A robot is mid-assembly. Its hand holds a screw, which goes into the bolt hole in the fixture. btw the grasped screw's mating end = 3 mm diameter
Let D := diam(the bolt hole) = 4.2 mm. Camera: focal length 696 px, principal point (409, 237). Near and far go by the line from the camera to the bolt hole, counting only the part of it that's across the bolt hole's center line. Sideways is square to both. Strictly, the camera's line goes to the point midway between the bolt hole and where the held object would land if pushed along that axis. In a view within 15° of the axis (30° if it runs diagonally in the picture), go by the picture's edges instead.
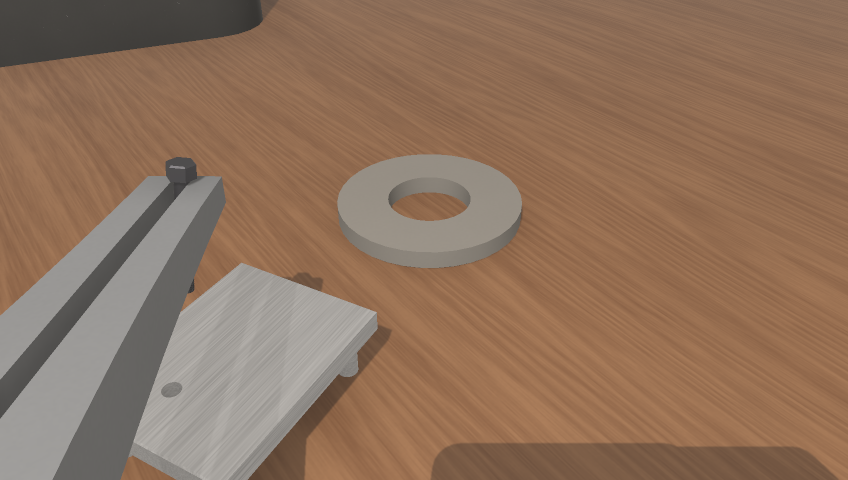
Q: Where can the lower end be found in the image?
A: (186, 289)

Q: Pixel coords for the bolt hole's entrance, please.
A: (171, 389)

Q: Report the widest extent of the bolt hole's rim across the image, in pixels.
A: 22

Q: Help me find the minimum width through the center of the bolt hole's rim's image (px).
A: 14

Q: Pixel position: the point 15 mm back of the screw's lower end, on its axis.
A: (183, 221)

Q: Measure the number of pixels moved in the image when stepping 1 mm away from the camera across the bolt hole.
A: 3.5

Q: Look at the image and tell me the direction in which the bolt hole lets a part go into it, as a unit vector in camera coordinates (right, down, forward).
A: [0.01, 0.82, 0.57]

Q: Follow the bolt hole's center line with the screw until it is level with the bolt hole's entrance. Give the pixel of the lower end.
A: (205, 364)

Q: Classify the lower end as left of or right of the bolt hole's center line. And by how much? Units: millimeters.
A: 7.6 mm right

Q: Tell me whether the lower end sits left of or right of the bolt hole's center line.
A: Right

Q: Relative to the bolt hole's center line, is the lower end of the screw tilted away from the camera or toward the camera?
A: Toward

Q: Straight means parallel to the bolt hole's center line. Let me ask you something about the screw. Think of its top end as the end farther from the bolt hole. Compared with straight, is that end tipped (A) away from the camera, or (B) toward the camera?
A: A

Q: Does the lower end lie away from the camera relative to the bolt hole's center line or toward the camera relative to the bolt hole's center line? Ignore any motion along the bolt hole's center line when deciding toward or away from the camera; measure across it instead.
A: Away

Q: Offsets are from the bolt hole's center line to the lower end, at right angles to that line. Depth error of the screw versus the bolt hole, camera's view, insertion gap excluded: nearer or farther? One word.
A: farther

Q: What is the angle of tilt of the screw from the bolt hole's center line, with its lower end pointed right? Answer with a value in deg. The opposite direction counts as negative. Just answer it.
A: -9

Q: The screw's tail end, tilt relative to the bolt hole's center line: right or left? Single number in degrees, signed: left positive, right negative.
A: -9

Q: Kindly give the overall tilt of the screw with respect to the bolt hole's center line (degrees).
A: 10
